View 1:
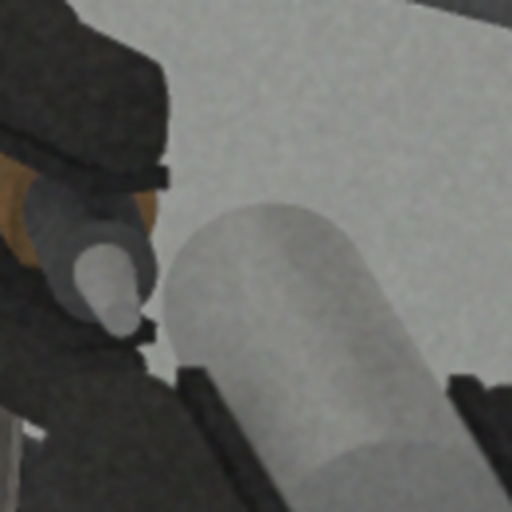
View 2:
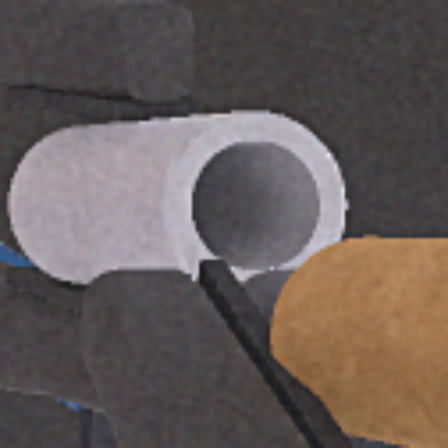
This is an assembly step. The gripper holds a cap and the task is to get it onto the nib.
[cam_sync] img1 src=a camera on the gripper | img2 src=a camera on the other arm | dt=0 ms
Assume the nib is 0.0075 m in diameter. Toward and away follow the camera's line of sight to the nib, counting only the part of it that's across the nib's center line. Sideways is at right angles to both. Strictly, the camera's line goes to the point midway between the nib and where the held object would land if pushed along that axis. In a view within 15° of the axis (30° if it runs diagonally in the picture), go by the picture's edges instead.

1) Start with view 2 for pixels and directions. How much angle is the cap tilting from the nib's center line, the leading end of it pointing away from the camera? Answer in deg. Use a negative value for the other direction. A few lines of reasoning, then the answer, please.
Leading end at [255, 205]
30 mm back along its center line: [111, 204]
If it were straight, that would be at [121, 207]
The difference has a component of 10.3 px nearer to the camera
At about 13.59 px/mm, that's 10.3 / 13.59 = 0.8 mm
Its tail end leans asin(0.8 / 30) = 2° that way, so its leading end points further from the camera
Answer: +2
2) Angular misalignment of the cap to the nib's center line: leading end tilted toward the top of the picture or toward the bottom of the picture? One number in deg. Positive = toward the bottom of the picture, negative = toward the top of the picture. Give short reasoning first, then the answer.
Leading end at [255, 205]
30 mm back along its center line: [111, 204]
If it were straight, that would be at [121, 207]
The difference has a component of 2.1 px toward the top of the picture
At about 13.72 px/mm, that's 2.1 / 13.72 = 0.2 mm
Its tail end leans asin(0.2 / 30) = 0° that way
Answer: 0
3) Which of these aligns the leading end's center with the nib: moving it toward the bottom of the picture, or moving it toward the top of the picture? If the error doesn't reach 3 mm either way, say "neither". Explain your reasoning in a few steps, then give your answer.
Leading end at [255, 205], nib at [230, 322]
Gap along the axis ≈ 6.3 mm
Pushed straight on, it lands at [289, 204]
Its miss has a component of 119.8 px toward the top of the picture
Scale that way ≈ 16.5 px/mm
Offset = 119.8 / 16.5 = 7.3 mm
Answer: Down
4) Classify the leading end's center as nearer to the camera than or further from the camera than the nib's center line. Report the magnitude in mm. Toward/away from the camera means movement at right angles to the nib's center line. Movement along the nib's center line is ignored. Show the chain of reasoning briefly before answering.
Leading end at [255, 205], nib at [230, 322]
Gap along the axis ≈ 6.3 mm
Pushed straight on, it lands at [289, 204]
Its miss has a component of 54.8 px further from the camera
Scale that way ≈ 16.3 px/mm
Offset = 54.8 / 16.3 = 3.4 mm
Answer: Further, 3.4 mm
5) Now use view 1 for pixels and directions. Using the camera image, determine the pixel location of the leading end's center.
[264, 298]
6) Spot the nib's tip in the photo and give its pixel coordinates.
[121, 318]
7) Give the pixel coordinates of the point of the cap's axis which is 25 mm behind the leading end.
[349, 466]
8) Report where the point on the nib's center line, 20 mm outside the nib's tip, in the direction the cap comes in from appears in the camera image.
[168, 436]
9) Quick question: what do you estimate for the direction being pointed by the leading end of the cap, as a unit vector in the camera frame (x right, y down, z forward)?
[0.08, -0.33, 0.94]
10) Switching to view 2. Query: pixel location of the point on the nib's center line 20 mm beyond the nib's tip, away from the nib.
[136, 312]
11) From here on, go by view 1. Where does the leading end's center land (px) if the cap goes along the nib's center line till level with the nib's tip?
[247, 265]
